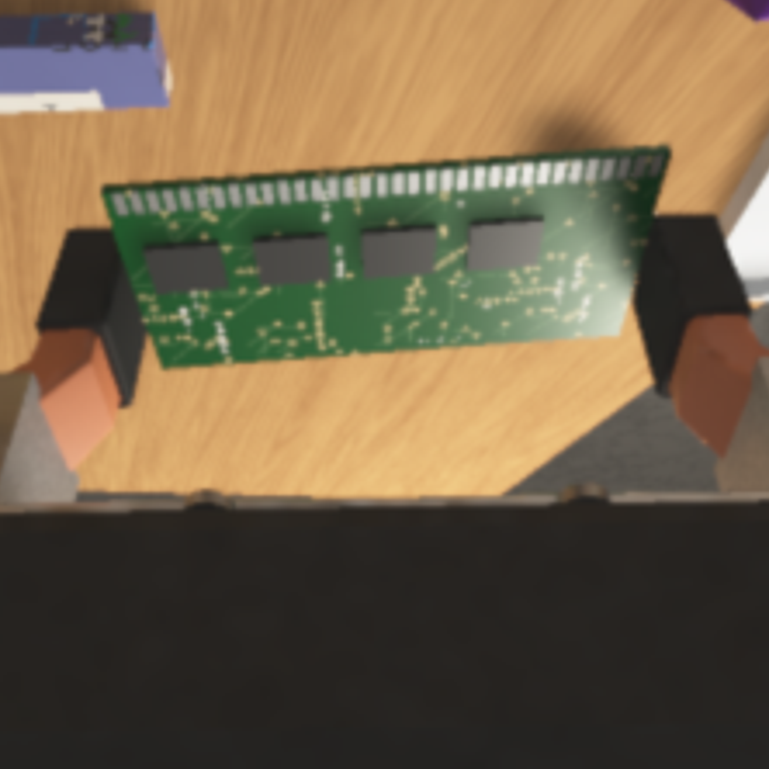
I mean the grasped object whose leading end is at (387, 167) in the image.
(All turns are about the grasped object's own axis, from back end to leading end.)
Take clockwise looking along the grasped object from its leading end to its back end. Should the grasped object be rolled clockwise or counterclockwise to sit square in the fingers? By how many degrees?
4 degrees clockwise
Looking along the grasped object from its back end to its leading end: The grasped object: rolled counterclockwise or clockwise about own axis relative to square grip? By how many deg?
4 degrees clockwise
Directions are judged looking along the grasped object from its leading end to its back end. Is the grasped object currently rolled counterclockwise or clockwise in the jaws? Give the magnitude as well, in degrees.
4 degrees counterclockwise
